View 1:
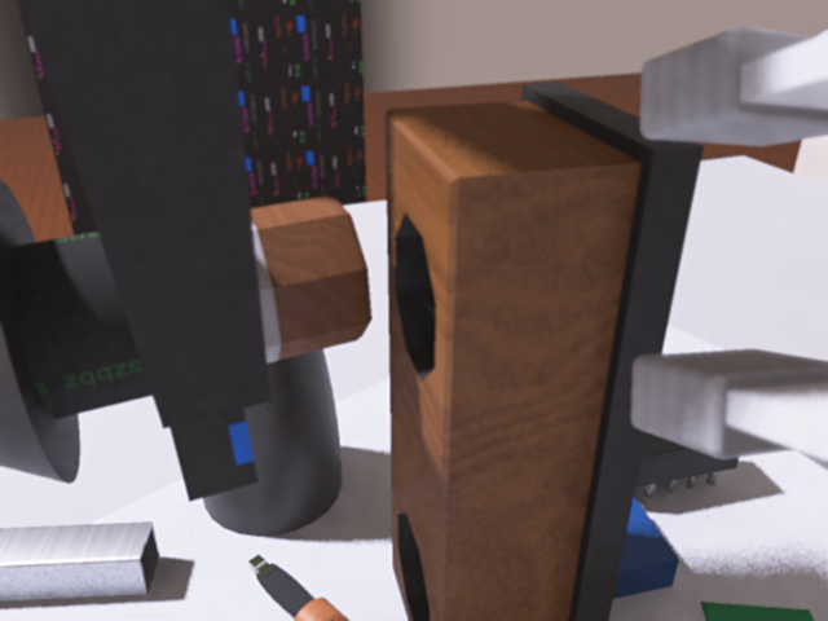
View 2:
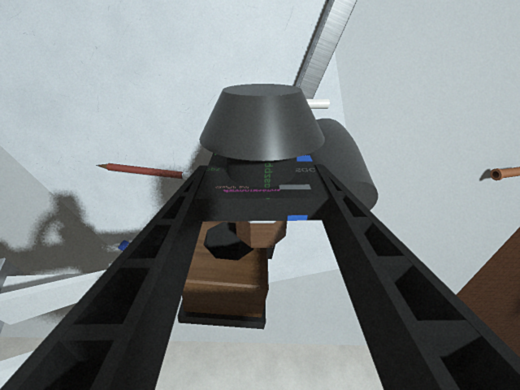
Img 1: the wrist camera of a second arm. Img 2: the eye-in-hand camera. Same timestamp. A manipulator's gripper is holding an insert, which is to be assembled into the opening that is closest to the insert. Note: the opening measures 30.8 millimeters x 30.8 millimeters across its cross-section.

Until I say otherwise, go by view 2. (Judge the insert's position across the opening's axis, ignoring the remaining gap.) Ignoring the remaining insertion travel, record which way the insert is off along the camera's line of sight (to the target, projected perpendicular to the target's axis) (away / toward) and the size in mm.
Away, 1.8 mm
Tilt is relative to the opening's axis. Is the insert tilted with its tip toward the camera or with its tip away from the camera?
It's tilted 2° with its tip toward the camera.
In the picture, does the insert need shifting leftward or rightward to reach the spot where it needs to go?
It needs shifting leftward.
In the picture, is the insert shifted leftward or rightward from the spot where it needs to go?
It's shifted rightward.
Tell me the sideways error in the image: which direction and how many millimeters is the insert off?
Right, 18.6 mm
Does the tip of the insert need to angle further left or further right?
Further left
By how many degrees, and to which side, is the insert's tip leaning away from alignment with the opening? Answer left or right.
8 degrees, right
